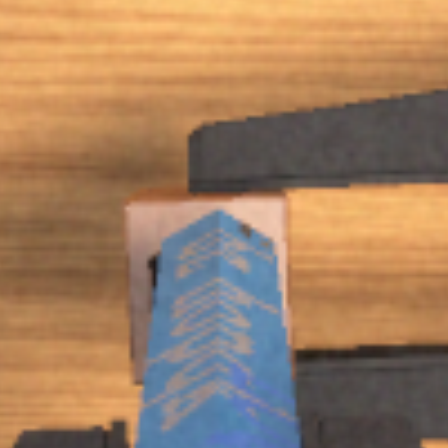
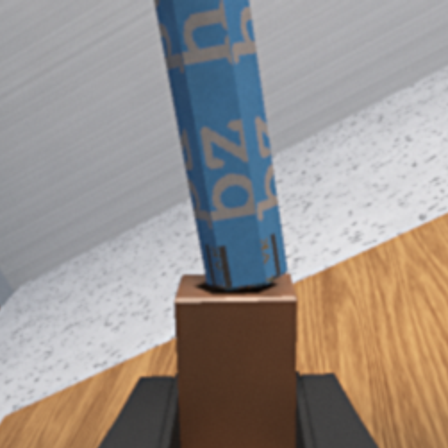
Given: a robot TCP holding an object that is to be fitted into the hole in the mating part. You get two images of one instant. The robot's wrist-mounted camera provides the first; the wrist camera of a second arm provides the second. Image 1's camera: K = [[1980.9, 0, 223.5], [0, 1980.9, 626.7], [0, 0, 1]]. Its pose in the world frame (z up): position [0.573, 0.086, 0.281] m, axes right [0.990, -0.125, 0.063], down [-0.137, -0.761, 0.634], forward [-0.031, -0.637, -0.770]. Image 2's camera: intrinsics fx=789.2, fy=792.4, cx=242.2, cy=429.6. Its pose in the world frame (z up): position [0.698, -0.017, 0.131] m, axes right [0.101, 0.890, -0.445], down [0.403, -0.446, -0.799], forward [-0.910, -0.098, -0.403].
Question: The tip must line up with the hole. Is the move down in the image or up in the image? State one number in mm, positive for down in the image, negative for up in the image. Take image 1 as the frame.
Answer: 2
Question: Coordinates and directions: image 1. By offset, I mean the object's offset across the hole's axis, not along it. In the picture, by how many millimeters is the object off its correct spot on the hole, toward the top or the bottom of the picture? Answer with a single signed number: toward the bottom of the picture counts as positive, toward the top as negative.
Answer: -2 mm
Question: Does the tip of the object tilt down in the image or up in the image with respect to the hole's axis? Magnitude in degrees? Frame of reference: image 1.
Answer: Up, 9°
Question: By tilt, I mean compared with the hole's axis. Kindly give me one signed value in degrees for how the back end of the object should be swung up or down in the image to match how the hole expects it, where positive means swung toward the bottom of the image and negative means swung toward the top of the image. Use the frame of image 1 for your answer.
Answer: -9°
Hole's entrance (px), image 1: (209, 290)
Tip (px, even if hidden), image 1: (218, 271)
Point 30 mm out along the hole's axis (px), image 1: (207, 316)
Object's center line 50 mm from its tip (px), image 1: (217, 406)
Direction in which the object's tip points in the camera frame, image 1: [0.00, -0.38, 0.92]
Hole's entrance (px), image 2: (235, 285)
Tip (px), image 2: (247, 279)
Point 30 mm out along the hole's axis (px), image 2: (231, 85)
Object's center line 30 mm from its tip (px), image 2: (214, 80)
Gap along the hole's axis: 1 mm
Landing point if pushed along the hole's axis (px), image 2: (247, 286)
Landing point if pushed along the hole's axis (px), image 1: (218, 271)
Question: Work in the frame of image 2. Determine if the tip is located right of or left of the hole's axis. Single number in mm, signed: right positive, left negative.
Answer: 2
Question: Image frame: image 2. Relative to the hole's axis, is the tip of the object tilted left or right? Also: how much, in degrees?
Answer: Right, 9°
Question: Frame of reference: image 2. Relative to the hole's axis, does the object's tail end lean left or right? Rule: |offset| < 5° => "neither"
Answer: Left
